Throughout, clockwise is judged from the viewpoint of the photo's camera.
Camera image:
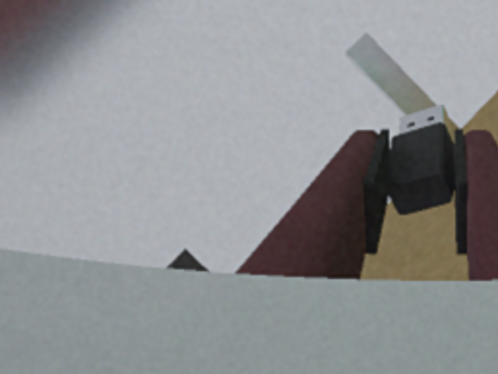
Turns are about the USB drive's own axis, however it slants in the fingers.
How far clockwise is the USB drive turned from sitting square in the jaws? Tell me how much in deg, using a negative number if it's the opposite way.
-20
